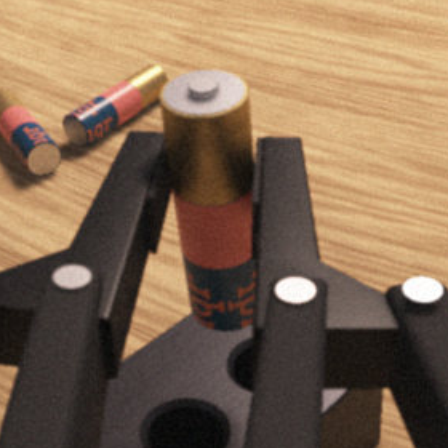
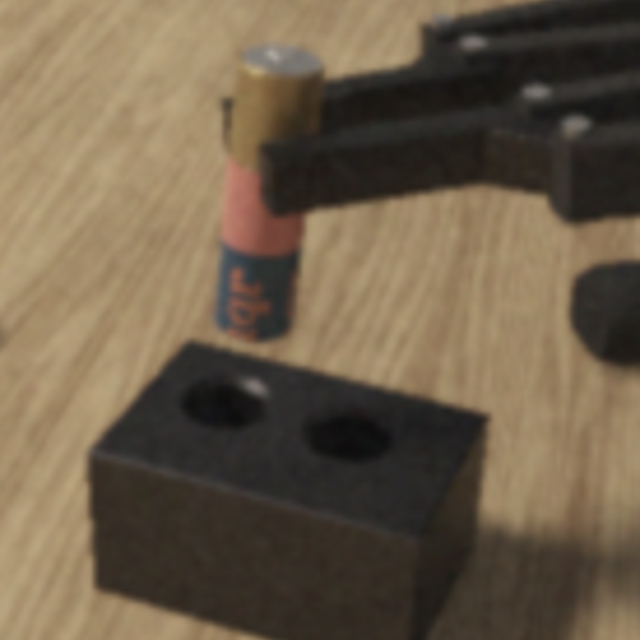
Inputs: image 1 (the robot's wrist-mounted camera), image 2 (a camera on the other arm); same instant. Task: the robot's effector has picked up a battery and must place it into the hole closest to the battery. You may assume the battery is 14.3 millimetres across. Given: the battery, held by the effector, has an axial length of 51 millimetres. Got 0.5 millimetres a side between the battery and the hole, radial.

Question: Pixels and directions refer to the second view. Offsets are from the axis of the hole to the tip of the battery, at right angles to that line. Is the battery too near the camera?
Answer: Yes
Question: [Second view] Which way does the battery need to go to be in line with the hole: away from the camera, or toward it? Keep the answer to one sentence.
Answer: It needs to go away from the camera.
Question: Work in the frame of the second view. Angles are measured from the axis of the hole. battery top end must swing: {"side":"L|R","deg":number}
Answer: {"side":"L","deg":4}
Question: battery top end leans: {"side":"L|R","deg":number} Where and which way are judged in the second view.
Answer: {"side":"R","deg":4}
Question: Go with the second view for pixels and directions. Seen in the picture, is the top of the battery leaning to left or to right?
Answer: right
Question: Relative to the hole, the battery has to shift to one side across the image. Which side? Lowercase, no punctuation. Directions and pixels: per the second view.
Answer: left
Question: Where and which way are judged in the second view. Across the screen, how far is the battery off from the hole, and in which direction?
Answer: 4.7 mm to the right
